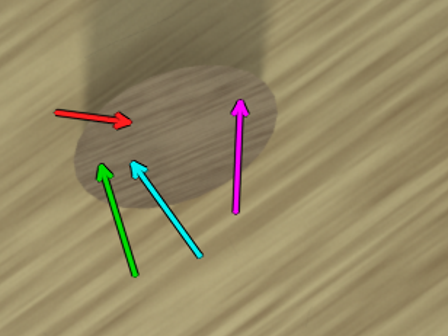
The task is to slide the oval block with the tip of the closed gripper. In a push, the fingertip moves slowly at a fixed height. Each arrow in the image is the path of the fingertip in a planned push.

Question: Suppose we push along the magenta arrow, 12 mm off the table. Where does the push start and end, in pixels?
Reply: From (235, 211) to (240, 102)

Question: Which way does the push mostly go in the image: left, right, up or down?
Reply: up

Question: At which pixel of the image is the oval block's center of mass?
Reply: (173, 132)

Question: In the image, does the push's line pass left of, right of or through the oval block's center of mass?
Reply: Right of it

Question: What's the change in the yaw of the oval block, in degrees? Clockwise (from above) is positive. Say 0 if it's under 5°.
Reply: -36
